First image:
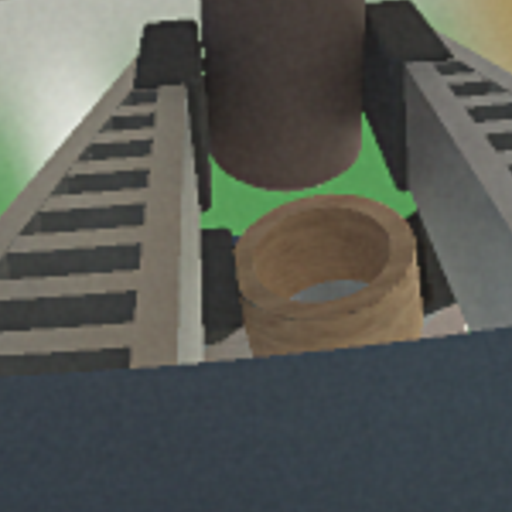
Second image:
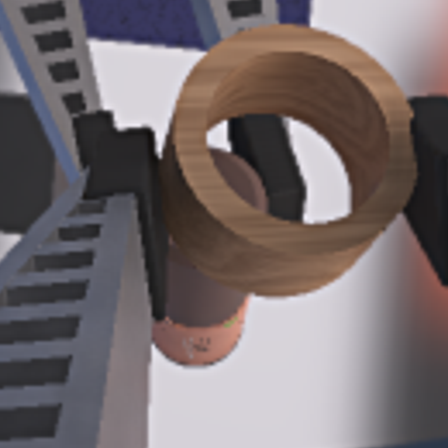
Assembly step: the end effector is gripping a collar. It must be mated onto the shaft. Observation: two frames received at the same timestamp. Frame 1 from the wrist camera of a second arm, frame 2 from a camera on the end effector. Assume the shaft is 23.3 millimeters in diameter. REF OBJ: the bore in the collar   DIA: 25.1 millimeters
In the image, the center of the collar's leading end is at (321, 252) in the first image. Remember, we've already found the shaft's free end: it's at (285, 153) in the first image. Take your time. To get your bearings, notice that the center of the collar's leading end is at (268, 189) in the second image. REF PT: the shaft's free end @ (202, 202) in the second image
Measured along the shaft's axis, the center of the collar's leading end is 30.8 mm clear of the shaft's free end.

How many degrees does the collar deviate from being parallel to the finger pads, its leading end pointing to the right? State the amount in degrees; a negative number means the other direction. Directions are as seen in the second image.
-12

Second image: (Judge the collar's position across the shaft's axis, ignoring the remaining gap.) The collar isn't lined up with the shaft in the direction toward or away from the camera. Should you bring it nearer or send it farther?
Farther

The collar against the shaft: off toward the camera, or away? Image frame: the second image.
toward the camera

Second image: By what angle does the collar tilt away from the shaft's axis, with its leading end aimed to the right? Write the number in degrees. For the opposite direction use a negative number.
-7

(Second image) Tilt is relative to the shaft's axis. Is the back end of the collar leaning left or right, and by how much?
Right, 7°

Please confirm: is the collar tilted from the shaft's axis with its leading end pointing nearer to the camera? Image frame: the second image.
Yes
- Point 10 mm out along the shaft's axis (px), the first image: (287, 203)
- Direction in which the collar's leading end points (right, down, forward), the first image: [-0.16, -0.84, -0.51]
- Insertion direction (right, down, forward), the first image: [-0.02, -0.86, -0.51]
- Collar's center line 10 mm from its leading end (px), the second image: (283, 162)
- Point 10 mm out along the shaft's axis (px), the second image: (203, 182)
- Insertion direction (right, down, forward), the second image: [-0.09, 0.41, 0.91]
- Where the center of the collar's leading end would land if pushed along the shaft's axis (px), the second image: (254, 250)
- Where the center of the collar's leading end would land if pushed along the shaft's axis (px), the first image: (321, 111)

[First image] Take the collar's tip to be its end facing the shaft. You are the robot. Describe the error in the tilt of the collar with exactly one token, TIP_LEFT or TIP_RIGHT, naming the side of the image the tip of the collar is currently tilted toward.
TIP_LEFT
